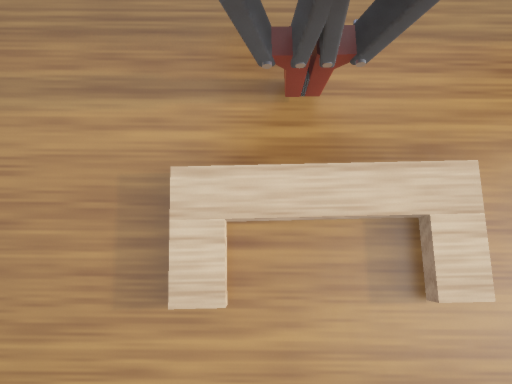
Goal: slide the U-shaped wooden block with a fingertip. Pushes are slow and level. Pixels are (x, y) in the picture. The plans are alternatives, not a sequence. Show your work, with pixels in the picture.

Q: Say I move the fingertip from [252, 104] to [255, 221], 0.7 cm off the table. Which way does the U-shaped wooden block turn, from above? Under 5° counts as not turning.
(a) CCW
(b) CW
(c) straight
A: Center of mass: [324, 215]
Looking along the push, its line passes 3.7 cm right of the center of mass.
Pushing on the right turns it counterclockwise.
Answer: a

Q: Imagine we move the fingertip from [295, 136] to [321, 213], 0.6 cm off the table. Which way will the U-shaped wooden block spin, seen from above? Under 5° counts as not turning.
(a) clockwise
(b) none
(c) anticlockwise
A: Center of mass: [324, 215]
Looking along the push, its line passes 0.1 cm right of the center of mass.
That leaves almost no lever to turn it.
Answer: b
